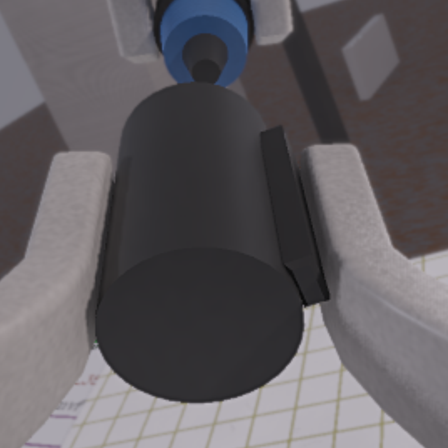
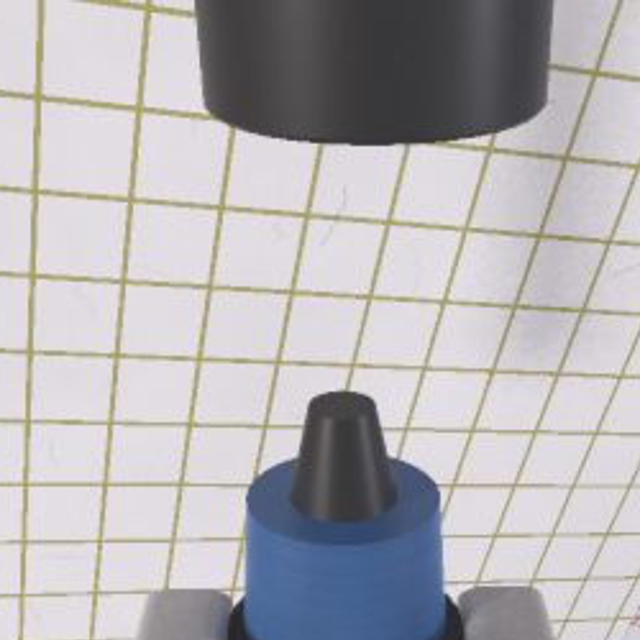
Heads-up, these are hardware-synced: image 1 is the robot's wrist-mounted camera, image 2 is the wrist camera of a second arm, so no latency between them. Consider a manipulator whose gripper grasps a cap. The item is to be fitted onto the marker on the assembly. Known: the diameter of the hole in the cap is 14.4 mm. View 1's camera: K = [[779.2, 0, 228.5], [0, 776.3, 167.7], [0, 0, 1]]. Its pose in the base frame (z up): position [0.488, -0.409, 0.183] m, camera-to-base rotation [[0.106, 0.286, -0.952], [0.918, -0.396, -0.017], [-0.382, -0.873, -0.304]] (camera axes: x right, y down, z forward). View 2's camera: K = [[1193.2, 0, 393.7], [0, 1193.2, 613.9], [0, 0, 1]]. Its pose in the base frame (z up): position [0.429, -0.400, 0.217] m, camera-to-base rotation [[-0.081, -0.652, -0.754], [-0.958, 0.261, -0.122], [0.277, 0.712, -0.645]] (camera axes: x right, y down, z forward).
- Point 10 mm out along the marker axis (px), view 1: [207, 107]
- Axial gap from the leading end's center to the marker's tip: 16 mm
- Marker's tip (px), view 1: [205, 72]
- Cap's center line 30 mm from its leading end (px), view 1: [200, 326]
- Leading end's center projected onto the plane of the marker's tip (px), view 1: [194, 89]
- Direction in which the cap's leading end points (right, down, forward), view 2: [0.00, 0.82, 0.58]
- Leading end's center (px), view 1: [194, 148]
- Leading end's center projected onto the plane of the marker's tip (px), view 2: [375, 388]

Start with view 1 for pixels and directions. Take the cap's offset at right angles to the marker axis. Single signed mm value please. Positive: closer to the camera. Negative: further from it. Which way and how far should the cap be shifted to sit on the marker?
2
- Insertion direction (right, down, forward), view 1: [-0.04, -0.53, 0.85]

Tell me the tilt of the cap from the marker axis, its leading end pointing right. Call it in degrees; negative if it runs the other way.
-1
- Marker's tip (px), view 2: [342, 404]
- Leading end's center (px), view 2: [375, 103]

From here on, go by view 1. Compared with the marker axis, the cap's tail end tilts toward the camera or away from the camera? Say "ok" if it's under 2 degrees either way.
ok

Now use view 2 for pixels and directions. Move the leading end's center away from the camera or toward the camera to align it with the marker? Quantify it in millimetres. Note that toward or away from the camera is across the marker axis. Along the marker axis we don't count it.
Toward, 2 mm
